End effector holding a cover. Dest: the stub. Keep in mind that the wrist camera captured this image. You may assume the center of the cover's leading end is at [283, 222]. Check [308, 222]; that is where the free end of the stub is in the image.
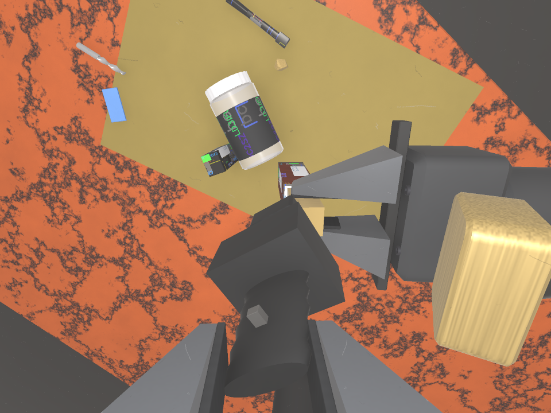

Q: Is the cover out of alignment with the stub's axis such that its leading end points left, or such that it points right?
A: right

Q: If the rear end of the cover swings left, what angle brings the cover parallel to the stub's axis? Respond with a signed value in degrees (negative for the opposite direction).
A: -8

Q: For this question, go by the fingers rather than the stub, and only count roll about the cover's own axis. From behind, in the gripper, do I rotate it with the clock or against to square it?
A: with

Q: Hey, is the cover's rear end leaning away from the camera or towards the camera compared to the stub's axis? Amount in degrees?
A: away, 3°

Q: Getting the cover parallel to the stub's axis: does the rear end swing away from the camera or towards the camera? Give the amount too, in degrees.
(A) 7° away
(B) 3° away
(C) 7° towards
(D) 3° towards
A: D

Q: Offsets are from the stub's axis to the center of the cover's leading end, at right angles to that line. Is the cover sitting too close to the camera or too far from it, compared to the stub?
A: Too close

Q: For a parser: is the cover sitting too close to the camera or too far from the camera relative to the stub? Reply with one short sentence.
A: It is too close to the camera.

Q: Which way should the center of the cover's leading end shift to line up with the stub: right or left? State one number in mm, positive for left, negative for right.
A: -11.8

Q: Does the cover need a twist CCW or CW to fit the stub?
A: It needs a 32° twist CW.

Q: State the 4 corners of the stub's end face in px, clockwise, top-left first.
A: [292, 207], [324, 207], [322, 236], [292, 236]

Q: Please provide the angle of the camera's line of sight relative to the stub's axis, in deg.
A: 24°

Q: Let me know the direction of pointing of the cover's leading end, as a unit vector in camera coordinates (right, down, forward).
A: [0.08, -0.41, 0.91]

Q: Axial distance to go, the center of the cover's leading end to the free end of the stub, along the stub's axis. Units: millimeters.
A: 11.2 mm

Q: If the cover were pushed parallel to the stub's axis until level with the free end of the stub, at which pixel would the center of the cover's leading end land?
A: [282, 214]
